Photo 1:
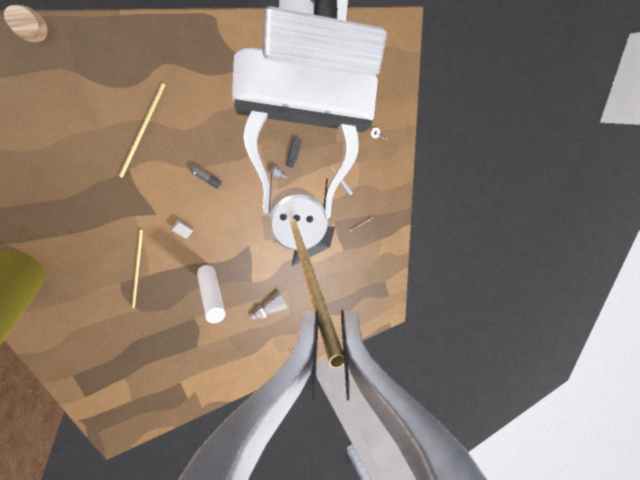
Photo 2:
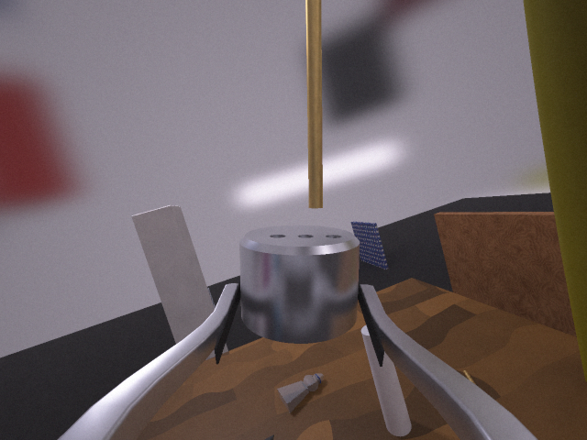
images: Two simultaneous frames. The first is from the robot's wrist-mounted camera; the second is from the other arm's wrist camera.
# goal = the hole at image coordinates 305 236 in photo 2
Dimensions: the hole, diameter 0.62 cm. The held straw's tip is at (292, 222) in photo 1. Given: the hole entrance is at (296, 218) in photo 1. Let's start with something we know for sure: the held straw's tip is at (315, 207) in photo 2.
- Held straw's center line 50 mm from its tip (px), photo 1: (301, 247)
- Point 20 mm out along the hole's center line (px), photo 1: (299, 225)
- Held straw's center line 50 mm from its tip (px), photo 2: (314, 66)
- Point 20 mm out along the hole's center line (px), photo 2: (306, 183)
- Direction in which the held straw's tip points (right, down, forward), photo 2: [0.02, 0.99, 0.13]
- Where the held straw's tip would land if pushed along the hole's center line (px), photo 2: (315, 236)
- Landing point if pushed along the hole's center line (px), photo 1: (291, 218)
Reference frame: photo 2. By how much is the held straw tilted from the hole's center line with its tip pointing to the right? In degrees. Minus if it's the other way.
1
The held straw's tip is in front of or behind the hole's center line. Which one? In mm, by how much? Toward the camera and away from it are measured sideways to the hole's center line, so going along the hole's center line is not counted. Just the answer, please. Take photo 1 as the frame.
In front, 1 mm
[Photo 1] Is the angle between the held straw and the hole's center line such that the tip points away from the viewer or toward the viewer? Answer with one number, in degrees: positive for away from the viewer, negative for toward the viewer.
-1
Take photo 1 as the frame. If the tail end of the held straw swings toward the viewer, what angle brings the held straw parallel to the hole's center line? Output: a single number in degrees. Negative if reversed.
1
